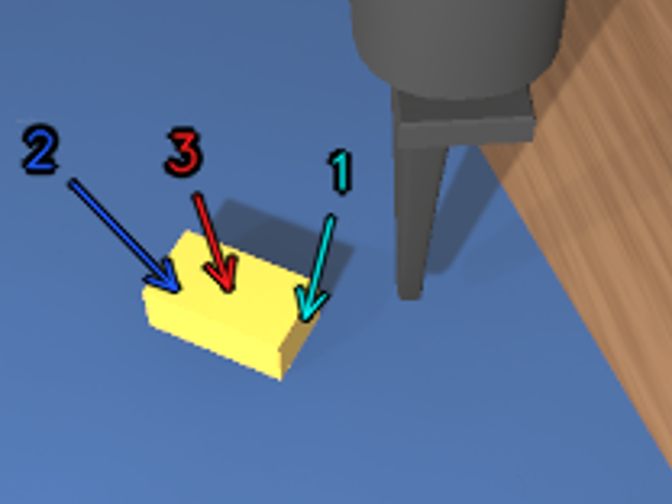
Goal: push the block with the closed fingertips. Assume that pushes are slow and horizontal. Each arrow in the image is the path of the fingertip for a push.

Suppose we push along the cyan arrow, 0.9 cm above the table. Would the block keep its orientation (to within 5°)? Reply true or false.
false
